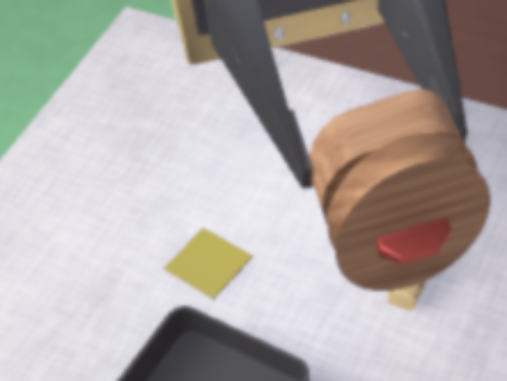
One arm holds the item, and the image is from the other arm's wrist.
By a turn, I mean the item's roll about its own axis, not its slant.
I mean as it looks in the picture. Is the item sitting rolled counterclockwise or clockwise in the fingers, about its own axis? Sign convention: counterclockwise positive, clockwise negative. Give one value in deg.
6
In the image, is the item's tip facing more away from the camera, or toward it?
toward
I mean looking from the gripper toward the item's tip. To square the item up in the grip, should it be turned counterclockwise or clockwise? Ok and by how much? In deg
6° counterclockwise
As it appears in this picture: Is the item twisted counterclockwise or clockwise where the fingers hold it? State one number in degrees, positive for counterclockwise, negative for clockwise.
6
